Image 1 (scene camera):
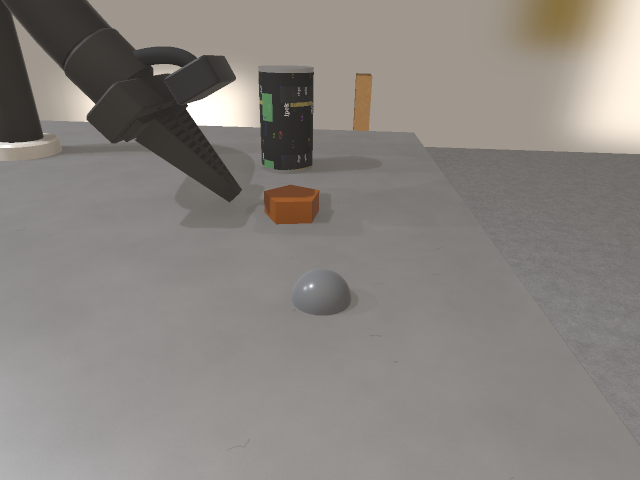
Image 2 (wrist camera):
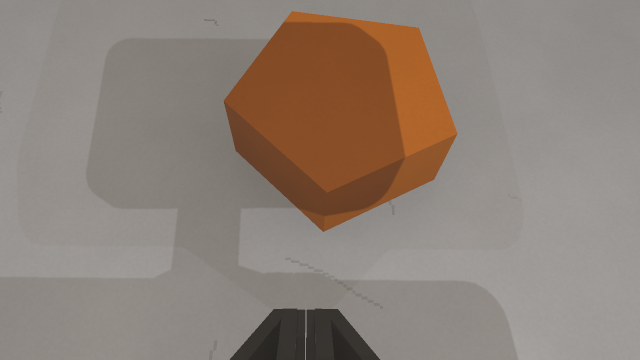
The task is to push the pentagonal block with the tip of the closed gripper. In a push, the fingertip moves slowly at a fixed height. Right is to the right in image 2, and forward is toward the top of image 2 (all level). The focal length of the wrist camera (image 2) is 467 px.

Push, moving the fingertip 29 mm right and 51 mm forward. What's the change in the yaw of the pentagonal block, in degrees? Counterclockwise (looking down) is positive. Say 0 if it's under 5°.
24

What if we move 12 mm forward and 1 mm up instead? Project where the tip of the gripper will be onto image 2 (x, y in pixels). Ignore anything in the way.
(306, 276)
